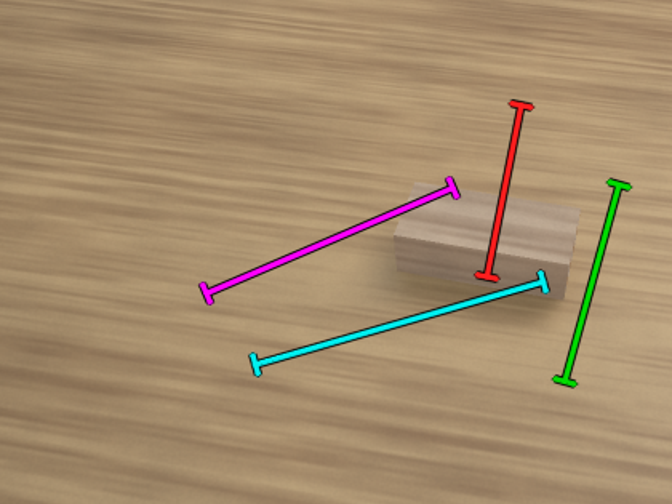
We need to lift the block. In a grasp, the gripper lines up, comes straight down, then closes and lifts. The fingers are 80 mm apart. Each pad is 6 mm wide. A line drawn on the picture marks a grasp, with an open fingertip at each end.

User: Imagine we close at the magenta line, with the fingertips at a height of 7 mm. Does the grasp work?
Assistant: No
